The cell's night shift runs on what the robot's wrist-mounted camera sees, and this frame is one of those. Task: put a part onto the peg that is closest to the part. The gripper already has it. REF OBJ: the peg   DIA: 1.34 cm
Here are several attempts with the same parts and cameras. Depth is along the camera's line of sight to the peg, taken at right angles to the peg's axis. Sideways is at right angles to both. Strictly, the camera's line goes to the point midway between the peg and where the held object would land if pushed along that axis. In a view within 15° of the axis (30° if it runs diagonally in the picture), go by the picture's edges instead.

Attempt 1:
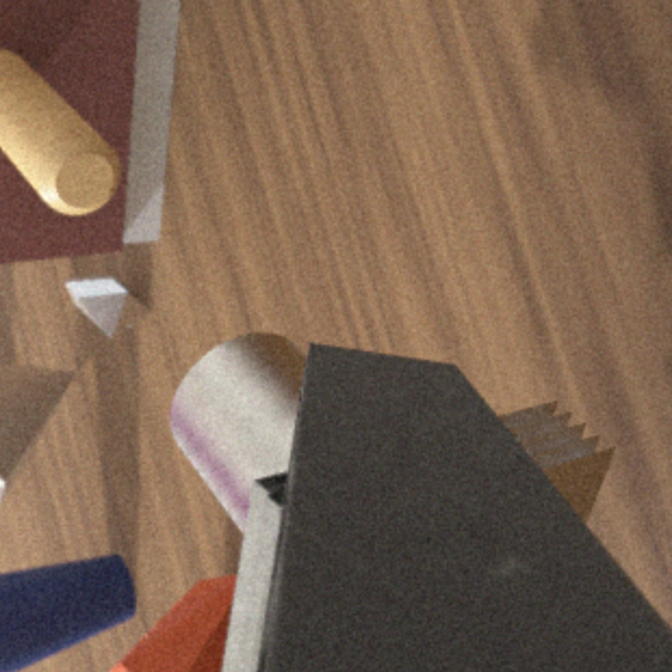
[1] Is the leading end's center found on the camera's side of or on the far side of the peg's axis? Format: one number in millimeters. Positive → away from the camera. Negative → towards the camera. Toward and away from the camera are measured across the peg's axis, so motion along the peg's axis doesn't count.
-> 3.9
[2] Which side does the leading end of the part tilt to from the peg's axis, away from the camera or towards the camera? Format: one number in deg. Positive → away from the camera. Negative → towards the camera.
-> 1
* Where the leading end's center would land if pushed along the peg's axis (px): [80, 212]
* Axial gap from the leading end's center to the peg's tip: 53.5 mm

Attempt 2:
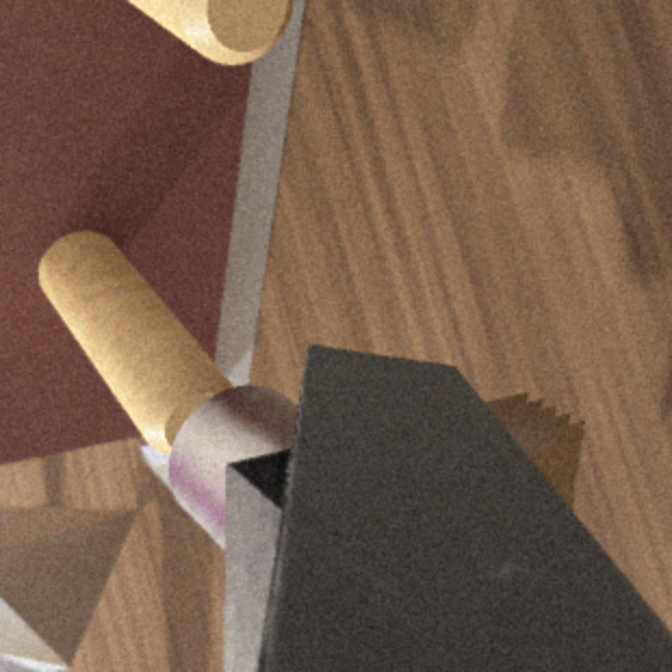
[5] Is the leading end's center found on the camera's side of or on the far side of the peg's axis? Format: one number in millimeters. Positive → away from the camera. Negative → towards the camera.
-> 1.0
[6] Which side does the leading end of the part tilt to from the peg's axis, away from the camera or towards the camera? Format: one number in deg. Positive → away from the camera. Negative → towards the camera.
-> 11
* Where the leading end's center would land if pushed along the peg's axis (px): [210, 419]
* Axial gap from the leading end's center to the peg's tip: 7.7 mm

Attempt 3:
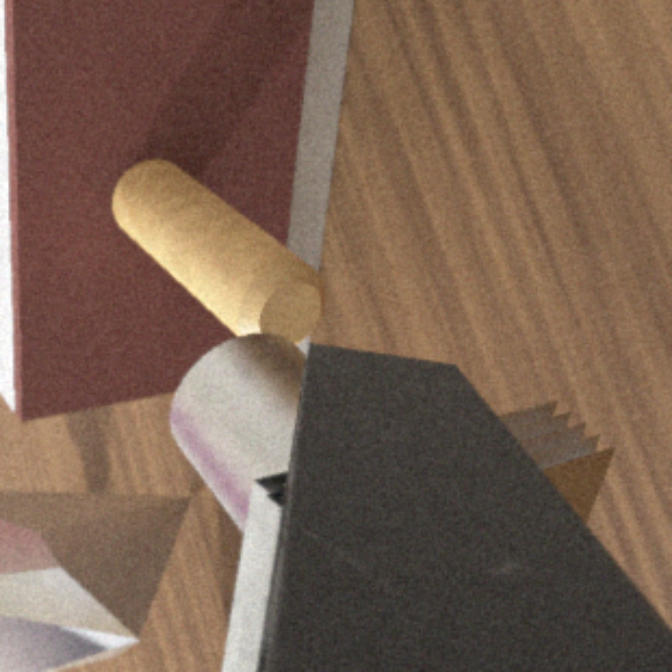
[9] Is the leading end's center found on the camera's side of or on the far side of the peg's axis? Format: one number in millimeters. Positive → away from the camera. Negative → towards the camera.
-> -2.3
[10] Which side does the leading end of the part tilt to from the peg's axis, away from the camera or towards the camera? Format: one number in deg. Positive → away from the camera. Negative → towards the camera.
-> -3
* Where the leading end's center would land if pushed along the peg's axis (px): [217, 373]
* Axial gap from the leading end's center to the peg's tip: 6.2 mm

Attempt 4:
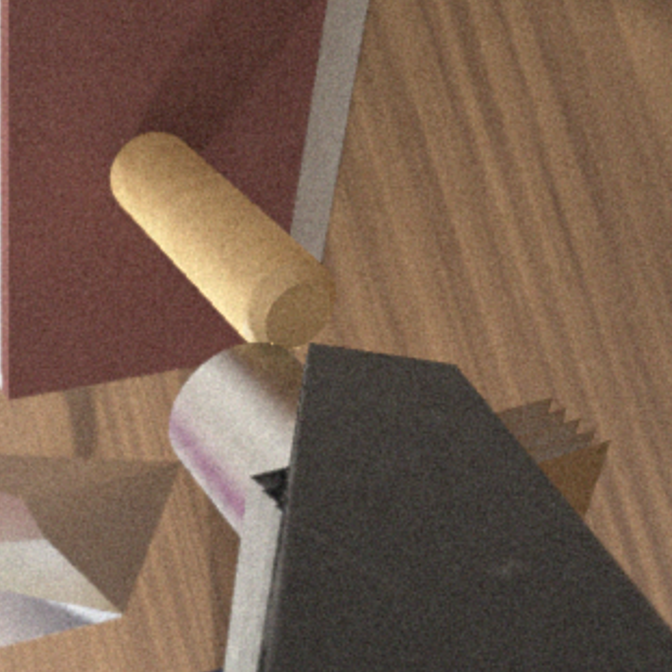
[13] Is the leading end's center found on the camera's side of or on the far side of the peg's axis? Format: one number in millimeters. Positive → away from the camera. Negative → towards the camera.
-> 4.1
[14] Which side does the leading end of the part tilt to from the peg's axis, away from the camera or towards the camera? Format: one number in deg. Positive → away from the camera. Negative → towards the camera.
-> 2
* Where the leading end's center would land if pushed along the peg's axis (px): [236, 405]
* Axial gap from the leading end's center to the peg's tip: 0.5 mm

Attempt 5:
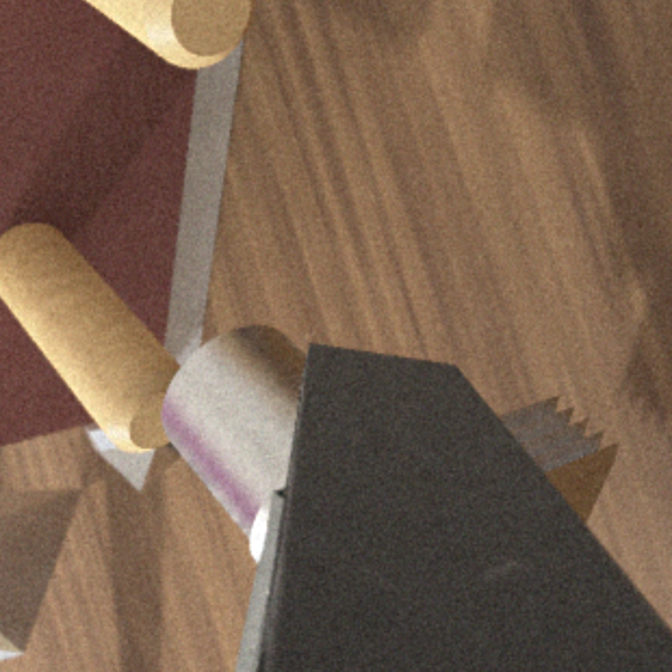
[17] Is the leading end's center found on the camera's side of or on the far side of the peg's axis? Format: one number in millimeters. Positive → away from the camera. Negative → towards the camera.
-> -7.3
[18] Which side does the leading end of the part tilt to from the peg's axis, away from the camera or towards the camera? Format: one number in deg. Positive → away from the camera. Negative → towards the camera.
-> 0
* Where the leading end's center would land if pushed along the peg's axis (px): [189, 346]
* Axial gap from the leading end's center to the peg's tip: 10.0 mm

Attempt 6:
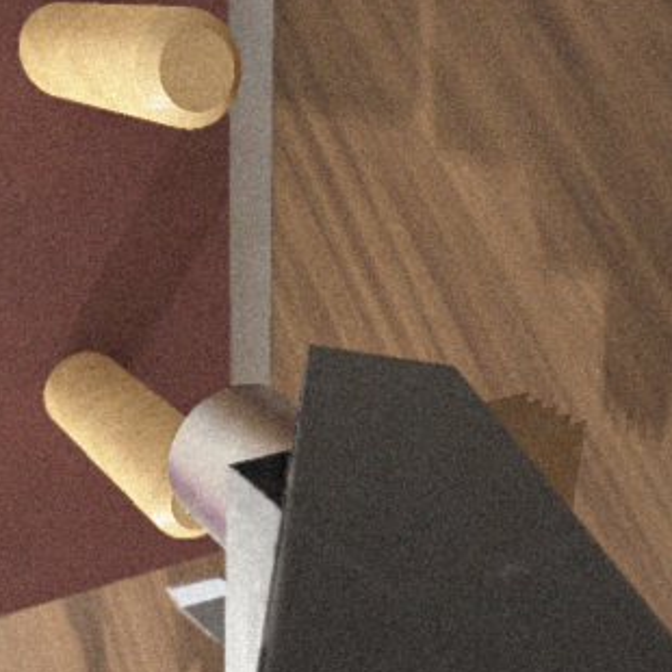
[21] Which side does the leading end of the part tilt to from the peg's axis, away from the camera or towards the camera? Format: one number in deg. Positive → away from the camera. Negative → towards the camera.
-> -1
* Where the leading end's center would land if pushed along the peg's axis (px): [225, 443]
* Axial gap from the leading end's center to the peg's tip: 3.0 mm
